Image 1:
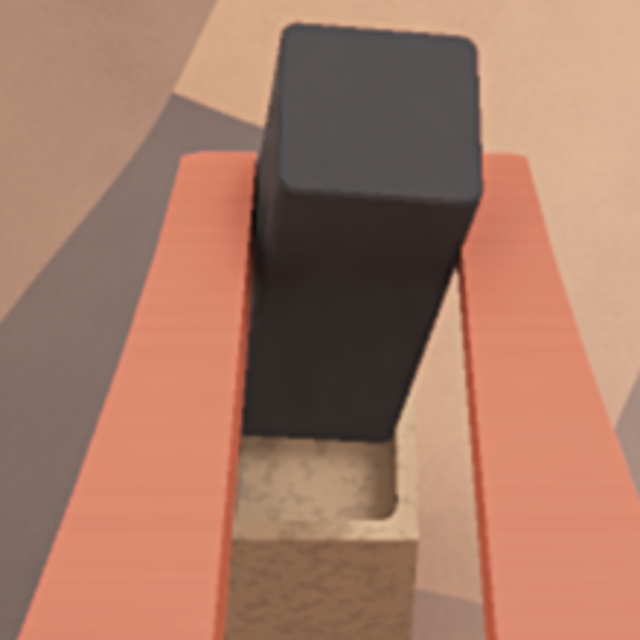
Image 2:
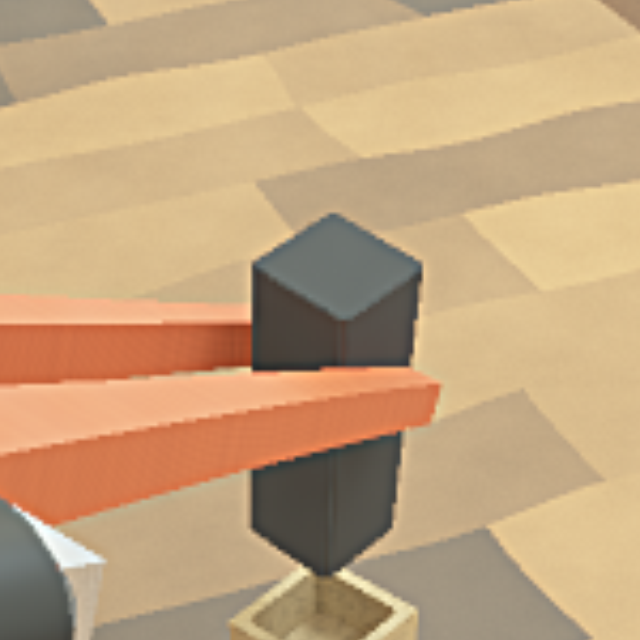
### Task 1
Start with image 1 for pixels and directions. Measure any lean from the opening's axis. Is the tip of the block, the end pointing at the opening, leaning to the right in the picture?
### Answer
No

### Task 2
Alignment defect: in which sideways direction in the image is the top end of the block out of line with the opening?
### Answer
Right

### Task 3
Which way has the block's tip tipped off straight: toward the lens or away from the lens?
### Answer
Away from the lens, by 2°.

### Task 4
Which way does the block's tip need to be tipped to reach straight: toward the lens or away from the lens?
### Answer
Toward the lens, by 2°.

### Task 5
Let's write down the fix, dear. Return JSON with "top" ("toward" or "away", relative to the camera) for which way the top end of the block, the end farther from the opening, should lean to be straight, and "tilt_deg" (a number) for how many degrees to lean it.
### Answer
{"top": "away", "tilt_deg": 2}
